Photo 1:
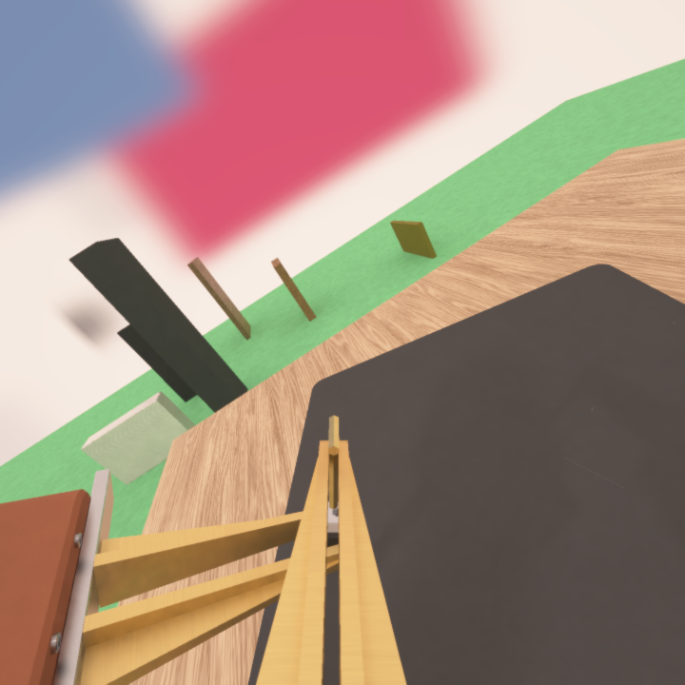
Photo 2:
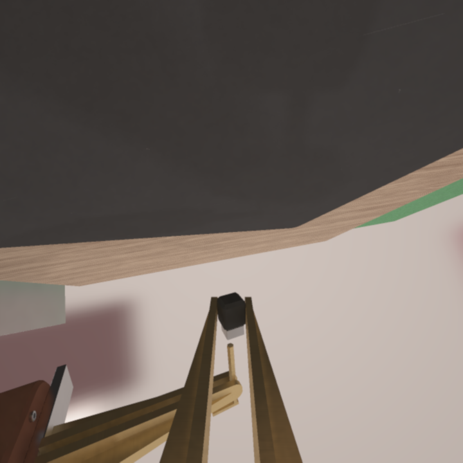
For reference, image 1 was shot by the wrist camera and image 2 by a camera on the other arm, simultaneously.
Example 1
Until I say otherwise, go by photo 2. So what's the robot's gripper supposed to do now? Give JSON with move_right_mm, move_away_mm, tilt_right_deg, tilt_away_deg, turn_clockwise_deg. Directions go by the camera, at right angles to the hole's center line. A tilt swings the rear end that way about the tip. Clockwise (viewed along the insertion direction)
{"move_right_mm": 2.1, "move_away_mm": 2.8, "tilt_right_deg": 0, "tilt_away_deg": 1, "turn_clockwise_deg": -2}
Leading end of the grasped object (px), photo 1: (333,505)
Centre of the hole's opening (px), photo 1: (336,511)
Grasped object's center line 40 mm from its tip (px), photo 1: (333,435)
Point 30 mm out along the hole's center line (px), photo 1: (338,462)
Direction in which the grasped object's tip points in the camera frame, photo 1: [-0.02, 0.92, 0.40]
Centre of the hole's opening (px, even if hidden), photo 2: (232,331)
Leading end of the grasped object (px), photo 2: (230,345)
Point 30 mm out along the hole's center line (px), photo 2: (235,369)
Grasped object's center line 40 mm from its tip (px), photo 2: (234,394)
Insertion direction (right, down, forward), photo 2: [-0.06, -0.96, -0.28]
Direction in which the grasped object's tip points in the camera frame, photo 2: [-0.06, -0.96, -0.27]
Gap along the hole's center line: 7 mm
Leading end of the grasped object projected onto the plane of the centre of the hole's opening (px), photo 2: (229,335)
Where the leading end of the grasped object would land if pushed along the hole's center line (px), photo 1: (332,517)
